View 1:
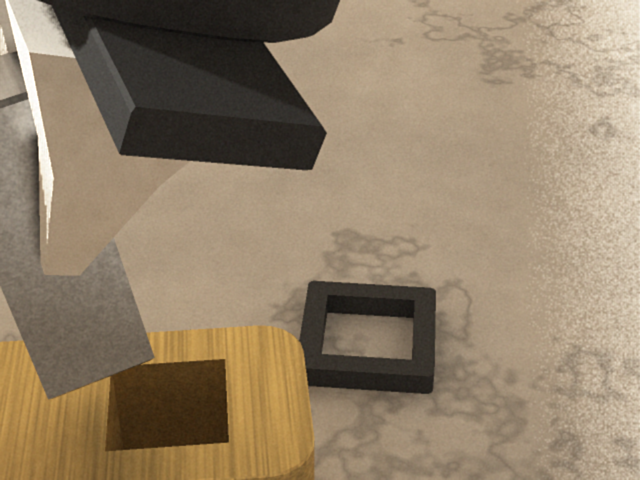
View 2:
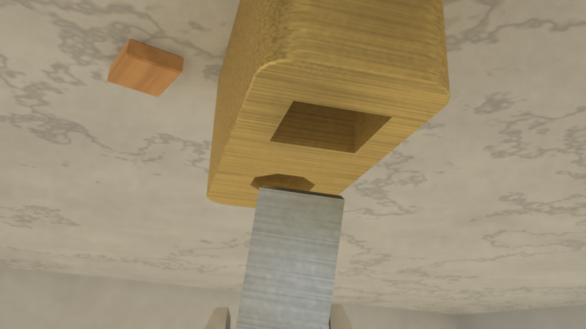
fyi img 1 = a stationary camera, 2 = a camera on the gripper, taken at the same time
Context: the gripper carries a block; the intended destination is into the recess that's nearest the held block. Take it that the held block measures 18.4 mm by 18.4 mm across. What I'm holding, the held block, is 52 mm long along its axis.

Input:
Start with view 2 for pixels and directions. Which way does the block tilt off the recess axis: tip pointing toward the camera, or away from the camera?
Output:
Toward
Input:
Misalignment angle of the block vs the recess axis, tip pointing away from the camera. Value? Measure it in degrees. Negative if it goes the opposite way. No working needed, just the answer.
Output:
-9
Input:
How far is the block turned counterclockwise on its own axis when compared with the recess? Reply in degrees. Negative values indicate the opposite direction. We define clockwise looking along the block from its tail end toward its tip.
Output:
17
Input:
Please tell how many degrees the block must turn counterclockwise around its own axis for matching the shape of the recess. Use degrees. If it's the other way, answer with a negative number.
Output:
-17
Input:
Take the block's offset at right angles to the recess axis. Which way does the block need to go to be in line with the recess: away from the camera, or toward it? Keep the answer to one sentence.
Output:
It needs to go toward the camera.
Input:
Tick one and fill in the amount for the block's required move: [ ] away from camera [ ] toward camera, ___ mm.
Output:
Toward camera, 11 mm
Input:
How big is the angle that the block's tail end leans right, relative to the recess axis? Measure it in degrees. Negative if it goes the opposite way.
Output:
-7
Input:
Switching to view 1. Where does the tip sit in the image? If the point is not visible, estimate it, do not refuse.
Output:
(91, 352)
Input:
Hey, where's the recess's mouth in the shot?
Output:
(167, 403)
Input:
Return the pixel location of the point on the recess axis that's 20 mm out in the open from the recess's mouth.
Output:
(158, 317)
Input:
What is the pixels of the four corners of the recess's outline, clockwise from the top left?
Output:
(111, 366), (225, 358), (229, 442), (104, 451)
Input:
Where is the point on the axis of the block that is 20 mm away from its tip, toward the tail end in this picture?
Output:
(56, 258)
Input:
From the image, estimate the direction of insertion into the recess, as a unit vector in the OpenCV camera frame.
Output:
[0.00, 0.80, 0.60]
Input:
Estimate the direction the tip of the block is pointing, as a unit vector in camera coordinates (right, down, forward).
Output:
[0.18, 0.82, 0.55]
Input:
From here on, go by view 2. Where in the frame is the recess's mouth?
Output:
(327, 129)
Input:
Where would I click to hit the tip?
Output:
(303, 196)
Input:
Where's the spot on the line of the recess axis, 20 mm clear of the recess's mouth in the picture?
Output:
(325, 218)
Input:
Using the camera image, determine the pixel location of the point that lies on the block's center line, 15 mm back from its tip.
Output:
(293, 261)
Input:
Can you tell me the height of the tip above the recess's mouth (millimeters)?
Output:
12
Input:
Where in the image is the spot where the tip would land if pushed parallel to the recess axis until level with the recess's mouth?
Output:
(304, 148)
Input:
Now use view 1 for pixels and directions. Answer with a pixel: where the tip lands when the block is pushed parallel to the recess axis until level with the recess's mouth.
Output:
(100, 401)
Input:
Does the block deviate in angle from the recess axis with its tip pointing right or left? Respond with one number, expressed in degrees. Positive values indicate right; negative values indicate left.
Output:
9
